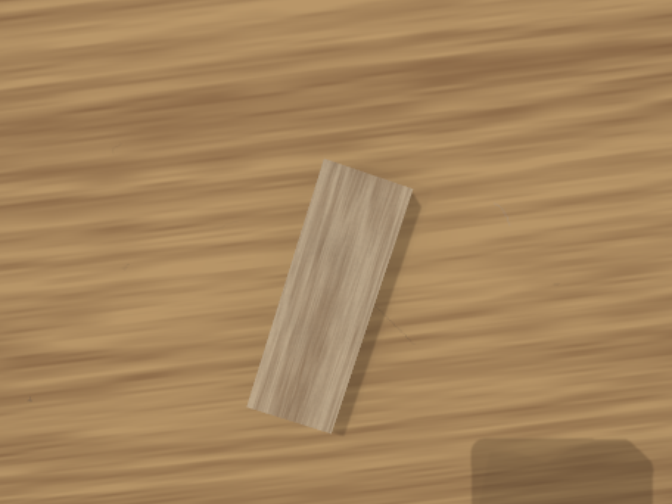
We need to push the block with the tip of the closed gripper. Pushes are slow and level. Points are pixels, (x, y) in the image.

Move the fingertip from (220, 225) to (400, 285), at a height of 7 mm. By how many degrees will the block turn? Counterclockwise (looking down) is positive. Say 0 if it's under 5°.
-33
